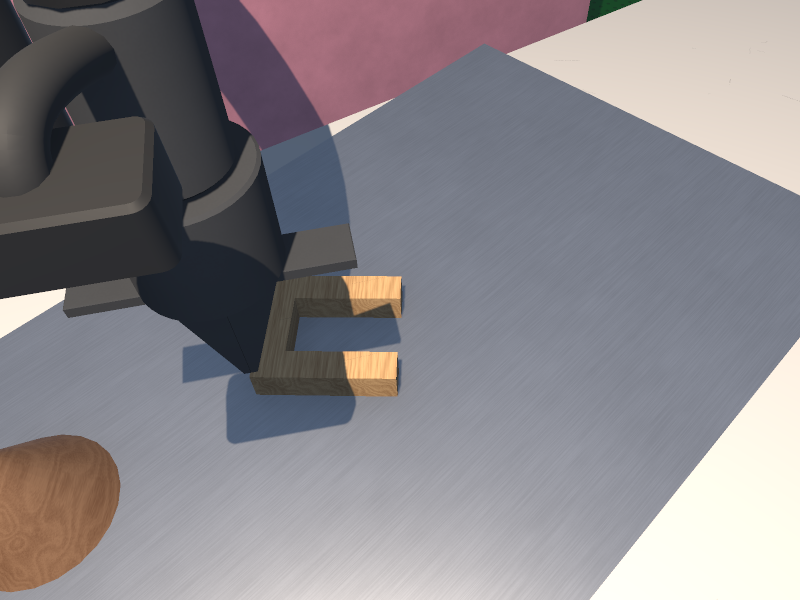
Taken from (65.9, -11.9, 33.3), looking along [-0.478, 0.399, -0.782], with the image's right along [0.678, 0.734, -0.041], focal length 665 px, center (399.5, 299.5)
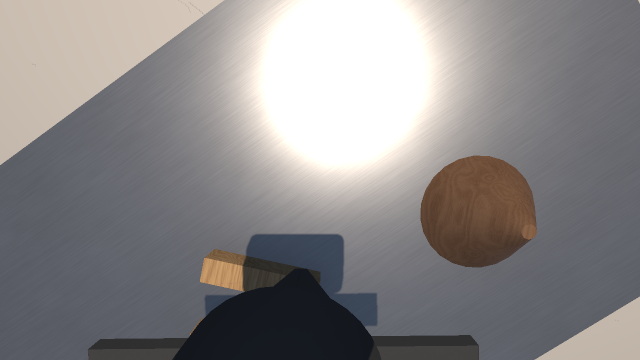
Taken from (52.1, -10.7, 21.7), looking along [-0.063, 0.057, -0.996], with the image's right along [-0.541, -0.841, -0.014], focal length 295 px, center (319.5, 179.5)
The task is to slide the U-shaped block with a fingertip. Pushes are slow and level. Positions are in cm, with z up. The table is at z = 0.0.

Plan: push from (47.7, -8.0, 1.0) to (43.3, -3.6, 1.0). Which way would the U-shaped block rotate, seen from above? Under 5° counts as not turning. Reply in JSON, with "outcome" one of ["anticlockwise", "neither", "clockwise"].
{"outcome": "clockwise"}
